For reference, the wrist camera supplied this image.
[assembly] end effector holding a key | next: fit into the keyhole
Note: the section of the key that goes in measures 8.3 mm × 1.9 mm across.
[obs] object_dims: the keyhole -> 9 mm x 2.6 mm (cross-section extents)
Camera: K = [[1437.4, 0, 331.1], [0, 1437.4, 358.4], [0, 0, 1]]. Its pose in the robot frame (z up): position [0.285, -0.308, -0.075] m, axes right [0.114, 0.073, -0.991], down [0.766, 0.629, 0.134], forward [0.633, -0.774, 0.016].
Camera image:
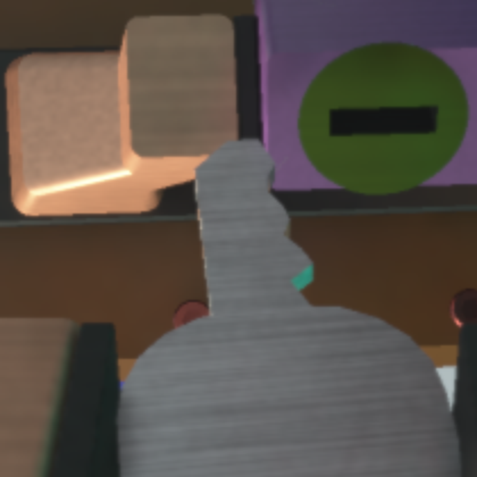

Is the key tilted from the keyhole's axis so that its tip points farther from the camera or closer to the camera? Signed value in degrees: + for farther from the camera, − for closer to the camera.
-11.3
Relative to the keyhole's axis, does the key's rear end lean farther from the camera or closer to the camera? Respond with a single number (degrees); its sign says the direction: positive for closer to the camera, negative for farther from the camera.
-11.3
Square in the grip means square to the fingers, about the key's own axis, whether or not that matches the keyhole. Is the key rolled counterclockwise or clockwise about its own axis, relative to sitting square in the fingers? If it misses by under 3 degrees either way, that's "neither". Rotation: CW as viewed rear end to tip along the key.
neither
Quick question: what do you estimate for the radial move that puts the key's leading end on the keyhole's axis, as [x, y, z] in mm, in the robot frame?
[0.6, -0.2, -11.8]
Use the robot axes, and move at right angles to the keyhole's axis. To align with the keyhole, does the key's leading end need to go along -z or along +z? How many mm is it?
11.8 mm -z
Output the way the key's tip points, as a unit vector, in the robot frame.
[-0.20, -0.98, 0.05]
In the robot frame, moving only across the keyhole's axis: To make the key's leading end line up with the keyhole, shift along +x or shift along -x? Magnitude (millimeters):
0.6 mm +x
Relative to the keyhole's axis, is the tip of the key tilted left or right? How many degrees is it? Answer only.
1.5 degrees left
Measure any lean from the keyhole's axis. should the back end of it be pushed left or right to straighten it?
left
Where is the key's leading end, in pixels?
(242, 148)
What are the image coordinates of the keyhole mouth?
(383, 120)
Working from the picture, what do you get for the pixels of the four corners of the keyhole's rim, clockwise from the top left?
(329, 108), (438, 105), (436, 132), (329, 136)
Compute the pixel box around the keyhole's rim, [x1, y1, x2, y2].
[329, 105, 438, 136]
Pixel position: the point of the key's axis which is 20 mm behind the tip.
(270, 333)
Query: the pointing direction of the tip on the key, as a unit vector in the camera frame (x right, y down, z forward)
[-0.14, -0.76, 0.63]
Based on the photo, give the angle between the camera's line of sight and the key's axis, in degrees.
41.9
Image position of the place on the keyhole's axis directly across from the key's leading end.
(386, 134)
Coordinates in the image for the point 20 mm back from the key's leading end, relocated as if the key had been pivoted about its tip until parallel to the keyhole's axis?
(255, 294)
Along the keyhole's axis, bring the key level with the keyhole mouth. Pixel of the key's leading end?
(241, 135)
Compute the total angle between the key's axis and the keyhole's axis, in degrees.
11.4
